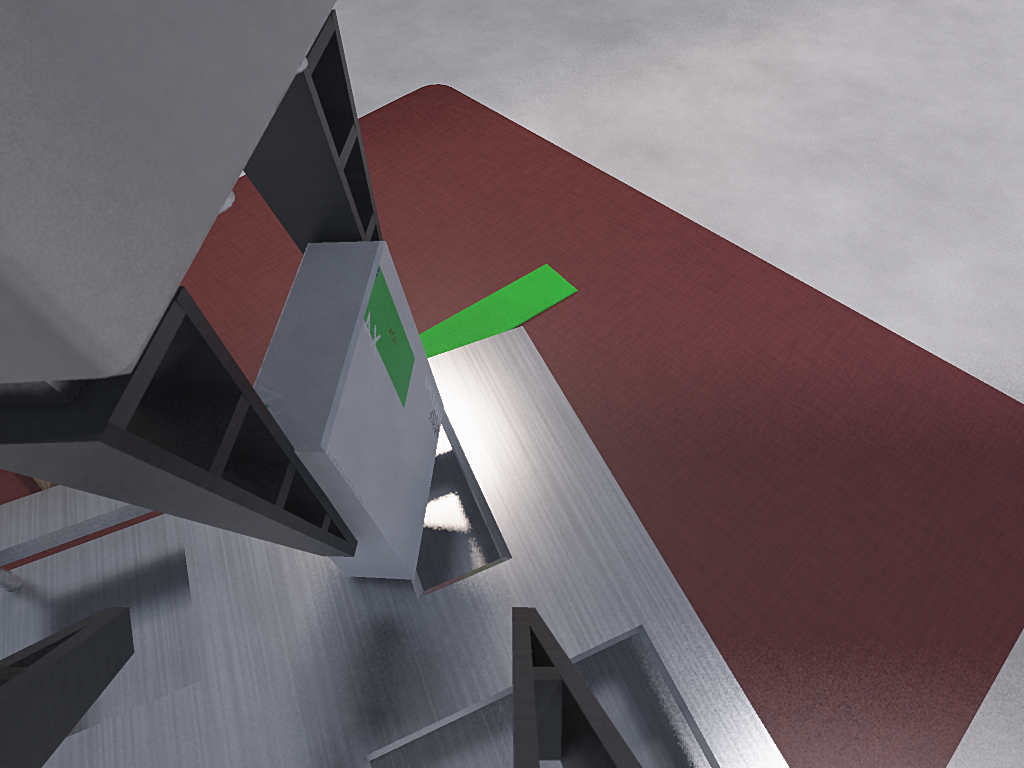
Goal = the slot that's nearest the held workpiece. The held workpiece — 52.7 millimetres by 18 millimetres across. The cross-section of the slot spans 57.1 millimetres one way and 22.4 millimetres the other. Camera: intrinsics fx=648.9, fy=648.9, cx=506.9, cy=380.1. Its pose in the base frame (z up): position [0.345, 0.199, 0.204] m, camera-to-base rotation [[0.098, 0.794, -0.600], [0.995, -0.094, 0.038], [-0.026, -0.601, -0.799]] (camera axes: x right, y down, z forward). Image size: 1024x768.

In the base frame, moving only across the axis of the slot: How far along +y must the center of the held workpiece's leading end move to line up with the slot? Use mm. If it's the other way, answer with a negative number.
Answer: 7
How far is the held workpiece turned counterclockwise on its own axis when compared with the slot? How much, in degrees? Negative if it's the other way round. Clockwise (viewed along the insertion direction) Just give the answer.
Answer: -29
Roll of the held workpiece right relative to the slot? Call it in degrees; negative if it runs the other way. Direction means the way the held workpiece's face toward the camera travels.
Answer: -29
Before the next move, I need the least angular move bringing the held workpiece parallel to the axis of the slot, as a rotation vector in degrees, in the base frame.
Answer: [-5, -1, 0]
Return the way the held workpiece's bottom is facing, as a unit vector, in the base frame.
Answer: [-0.01, 0.09, -1.00]
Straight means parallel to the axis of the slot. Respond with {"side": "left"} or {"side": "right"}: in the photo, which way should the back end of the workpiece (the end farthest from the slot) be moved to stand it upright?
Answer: {"side": "right"}
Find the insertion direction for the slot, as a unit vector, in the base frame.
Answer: [0.00, 0.00, -1.00]
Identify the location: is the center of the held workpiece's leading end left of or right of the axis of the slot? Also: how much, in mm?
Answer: 8 mm left
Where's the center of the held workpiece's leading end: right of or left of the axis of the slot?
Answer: Left
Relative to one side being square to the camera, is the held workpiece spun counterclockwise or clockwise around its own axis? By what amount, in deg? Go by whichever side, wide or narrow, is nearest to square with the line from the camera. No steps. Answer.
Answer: 36 deg clockwise
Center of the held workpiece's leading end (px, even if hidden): (399, 485)
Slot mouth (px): (427, 482)
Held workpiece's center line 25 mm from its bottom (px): (374, 440)
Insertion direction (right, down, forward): [0.03, 0.60, 0.80]
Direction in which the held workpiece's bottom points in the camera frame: [0.12, 0.58, 0.80]
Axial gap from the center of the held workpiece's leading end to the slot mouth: 3 mm
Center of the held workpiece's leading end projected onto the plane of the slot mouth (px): (401, 490)
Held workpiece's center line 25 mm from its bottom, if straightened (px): (383, 438)
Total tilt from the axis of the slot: 5 deg
